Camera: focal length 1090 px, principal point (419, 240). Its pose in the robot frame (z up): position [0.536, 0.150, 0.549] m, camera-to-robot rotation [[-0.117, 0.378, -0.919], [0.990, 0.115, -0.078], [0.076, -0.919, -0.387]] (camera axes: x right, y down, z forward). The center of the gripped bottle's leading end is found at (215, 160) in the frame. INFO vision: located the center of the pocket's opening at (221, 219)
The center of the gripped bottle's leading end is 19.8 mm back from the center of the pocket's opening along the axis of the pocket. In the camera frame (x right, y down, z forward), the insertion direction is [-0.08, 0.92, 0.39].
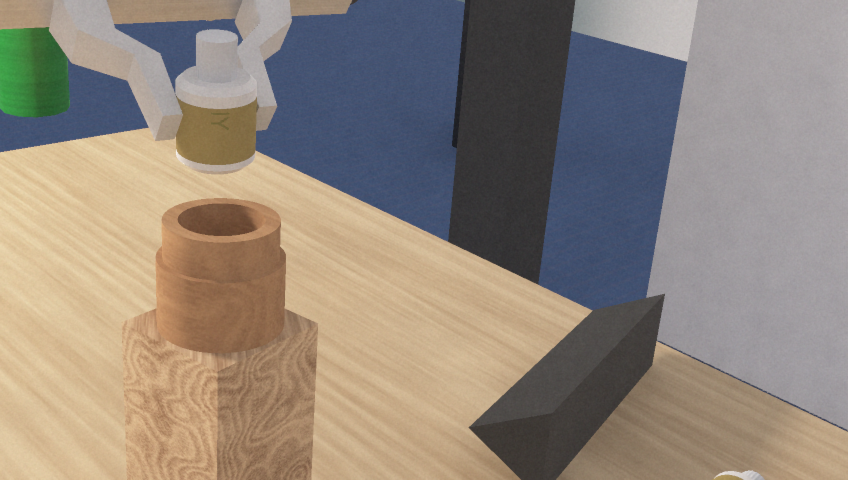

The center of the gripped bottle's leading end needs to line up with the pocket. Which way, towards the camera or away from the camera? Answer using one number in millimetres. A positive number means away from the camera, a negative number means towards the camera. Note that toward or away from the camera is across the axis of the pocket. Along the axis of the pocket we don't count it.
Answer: 2
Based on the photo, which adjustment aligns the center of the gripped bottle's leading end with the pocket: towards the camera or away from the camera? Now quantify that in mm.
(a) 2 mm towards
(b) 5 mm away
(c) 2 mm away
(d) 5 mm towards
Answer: c
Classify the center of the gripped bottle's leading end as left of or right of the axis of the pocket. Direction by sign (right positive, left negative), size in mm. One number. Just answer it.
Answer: -2
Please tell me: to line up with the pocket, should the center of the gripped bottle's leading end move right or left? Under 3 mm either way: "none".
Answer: none
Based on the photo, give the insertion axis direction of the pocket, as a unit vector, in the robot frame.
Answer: [0.00, 0.00, -1.00]
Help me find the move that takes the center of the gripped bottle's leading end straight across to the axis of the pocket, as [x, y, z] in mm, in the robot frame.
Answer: [-2.1, 1.3, 0.0]
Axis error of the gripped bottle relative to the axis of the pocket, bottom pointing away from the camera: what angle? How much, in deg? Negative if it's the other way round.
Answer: 6
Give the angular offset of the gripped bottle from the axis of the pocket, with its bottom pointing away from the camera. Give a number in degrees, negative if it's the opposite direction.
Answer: 6
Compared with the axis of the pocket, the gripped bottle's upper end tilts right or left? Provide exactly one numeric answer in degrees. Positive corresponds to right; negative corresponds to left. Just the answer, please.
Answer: 0
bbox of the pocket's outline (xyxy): [177, 203, 265, 236]
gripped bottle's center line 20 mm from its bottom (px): (216, 98)
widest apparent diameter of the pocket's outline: 87 px
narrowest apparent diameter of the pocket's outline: 32 px
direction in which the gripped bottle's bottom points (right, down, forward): [-0.10, 0.87, 0.48]
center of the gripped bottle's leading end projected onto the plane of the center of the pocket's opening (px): (215, 221)
